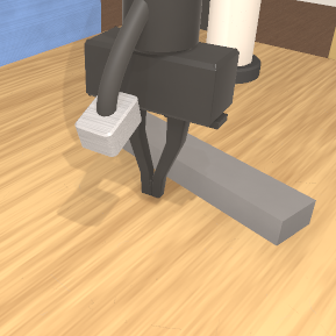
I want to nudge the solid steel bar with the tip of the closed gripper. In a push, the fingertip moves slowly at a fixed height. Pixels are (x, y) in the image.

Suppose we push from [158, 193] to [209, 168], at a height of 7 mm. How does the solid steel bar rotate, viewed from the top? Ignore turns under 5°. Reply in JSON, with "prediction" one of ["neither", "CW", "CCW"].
{"prediction": "CCW"}
